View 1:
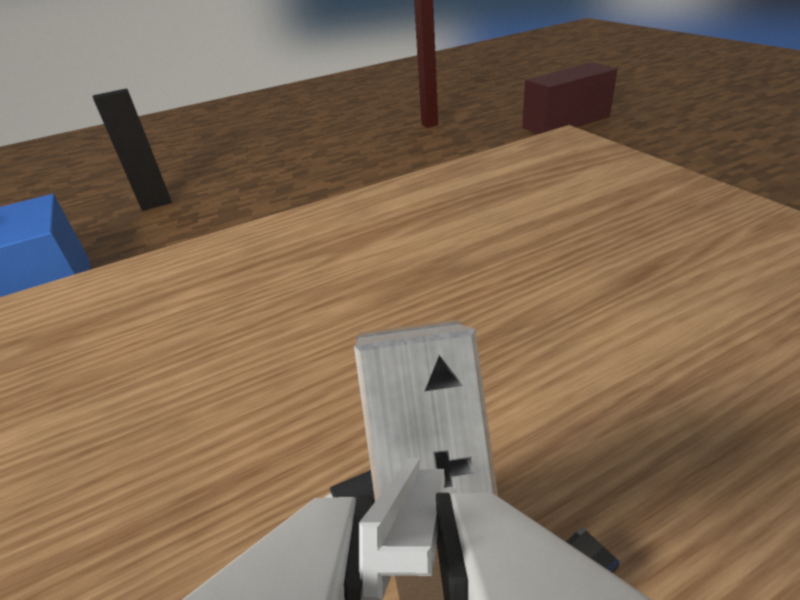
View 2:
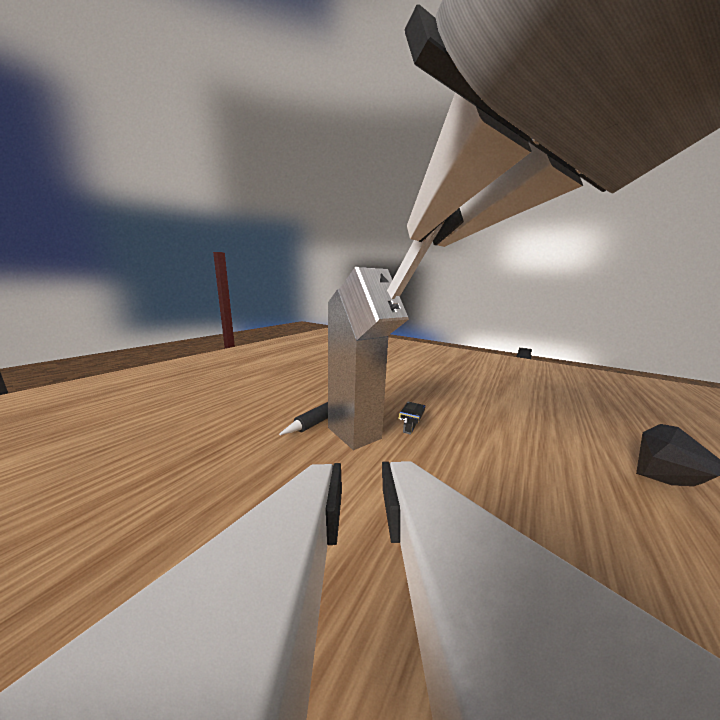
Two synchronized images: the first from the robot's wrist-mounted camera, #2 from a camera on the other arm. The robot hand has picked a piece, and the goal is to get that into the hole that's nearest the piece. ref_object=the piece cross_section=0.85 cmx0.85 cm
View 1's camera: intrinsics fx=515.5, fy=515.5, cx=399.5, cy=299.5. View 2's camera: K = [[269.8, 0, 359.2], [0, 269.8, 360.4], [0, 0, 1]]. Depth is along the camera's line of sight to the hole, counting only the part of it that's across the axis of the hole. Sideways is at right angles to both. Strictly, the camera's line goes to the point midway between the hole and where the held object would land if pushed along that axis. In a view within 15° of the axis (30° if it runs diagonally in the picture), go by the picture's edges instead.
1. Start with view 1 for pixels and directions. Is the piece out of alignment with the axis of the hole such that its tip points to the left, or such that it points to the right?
right
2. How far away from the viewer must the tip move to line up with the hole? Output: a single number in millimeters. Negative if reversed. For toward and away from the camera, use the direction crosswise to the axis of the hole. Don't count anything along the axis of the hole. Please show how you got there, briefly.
View 1: tip at (427, 475), hole at (454, 468)
View 2: tip at (393, 295), hole at (394, 306)
Let g be the gap along the axis, d the offset away from view 1's camera, and s the offset to the right in view 1
s ≈ -7.3 mm
In view 1 it looks -1.2 mm out along the axis: 0.33 g + 0.94 d + 0.07 s = -1.2
In view 2 it looks 4.7 mm out along the axis: 0.78 g - 0.18 d + 0.6 s = 4.7
Solving: g = 10.6 mm, d = -4.5 mm
=> 4.5
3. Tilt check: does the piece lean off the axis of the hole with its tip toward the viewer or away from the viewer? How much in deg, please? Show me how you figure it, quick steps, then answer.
Tip at (427, 475)
50 mm back along its center line: (409, 523)
If it were straight, that would be at (456, 588)
The difference has a component of 72.6 px toward the viewer
At about 6.6 px/mm, that's 72.6 / 6.6 = 11.0 mm
Its rear end leans asin(11.0 / 50) = 13° that way, so its tip points away from the viewer
=> away, 13 degrees
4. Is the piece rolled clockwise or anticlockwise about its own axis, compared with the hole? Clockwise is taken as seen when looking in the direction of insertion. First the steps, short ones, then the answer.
Across its tip, its midline runs from (411, 475) to (442, 475)
Matched to the hole, that would run from (411, 477) to (442, 473)
So it's rolled about 6° clockwise
=> clockwise
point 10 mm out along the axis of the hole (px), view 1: (460, 481)
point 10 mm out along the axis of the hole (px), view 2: (402, 298)
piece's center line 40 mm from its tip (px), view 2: (420, 247)
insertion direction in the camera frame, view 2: [-0.49, 0.38, 0.79]
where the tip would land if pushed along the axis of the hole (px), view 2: (385, 303)
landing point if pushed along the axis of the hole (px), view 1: (423, 462)
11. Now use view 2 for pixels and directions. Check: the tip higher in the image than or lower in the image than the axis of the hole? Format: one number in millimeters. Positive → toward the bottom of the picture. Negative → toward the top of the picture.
-6.5
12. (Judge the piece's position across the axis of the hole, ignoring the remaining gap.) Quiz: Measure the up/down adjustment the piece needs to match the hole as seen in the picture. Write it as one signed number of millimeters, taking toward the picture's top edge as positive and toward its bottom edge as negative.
-6.5 mm
